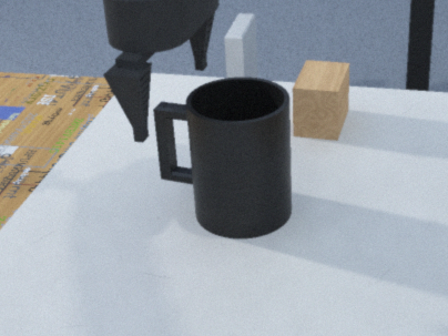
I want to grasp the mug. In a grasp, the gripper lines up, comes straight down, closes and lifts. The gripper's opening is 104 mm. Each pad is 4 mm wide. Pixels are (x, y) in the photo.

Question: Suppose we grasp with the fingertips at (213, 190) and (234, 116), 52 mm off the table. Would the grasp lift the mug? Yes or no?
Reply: Yes
